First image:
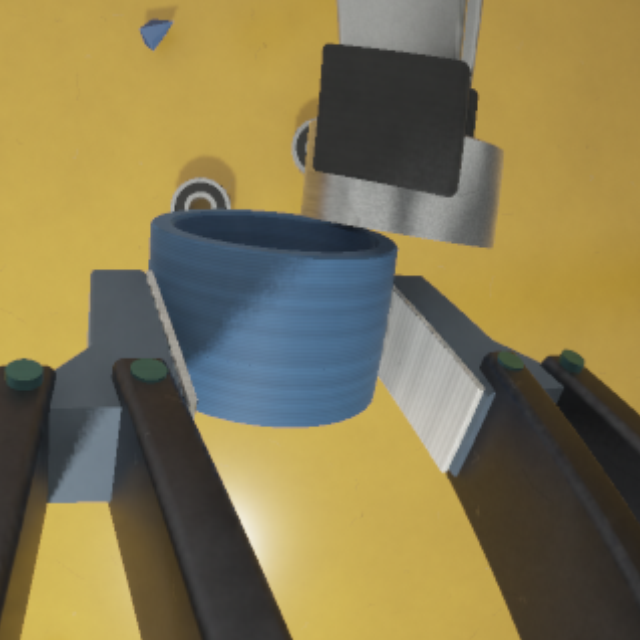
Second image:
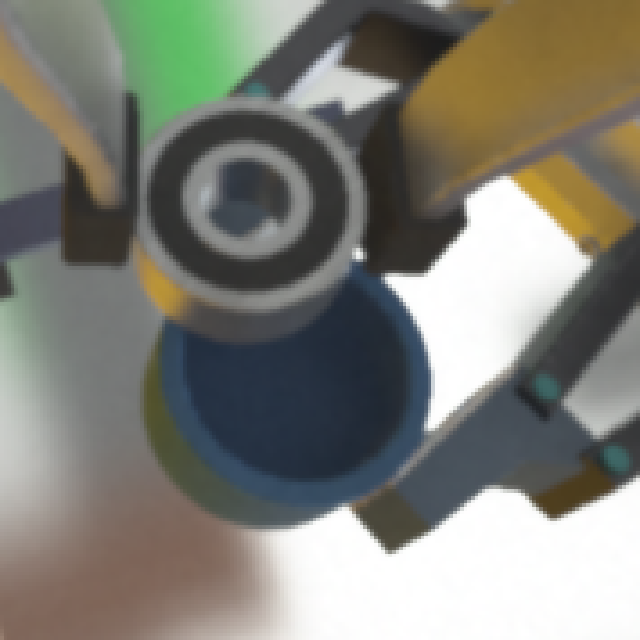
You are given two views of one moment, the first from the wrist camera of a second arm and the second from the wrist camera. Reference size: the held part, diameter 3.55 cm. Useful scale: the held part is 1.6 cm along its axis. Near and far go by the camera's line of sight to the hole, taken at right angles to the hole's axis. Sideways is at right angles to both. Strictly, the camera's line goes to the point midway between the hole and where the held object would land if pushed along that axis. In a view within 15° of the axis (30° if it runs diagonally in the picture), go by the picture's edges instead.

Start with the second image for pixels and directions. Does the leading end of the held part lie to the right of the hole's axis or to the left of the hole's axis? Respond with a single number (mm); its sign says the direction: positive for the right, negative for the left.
-7.9
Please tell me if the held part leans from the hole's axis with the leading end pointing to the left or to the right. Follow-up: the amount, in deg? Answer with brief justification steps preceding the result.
Leading end at (238,238)
10 mm back along its center line: (243,214)
If it were straight, that would be at (250,215)
The difference has a component of 6.6 px to the left
At about 6.4 px/mm, that's 6.6 / 6.4 = 1.0 mm
Its rear end leans asin(1.0 / 10) = 6° that way, so its leading end points to the right
=> right, 6°
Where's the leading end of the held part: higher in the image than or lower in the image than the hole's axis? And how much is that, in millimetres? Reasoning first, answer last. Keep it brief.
Leading end at (238,238), hole at (296,365)
Gap along the axis ≈ 2.0 mm
Pushed straight in, it lands at (236,243)
Its miss has a component of 122.2 px toward the top of the picture
Scale that way ≈ 5.92 px/mm
Offset = 122.2 / 5.92 = 20.6 mm
=> higher, 20.6 mm
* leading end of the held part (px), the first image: (397,229)
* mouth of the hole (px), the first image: (275,228)
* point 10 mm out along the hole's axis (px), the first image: (279,170)
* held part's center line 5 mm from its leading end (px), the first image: (400,200)
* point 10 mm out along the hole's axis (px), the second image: (311,347)
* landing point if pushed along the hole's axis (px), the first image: (395,240)
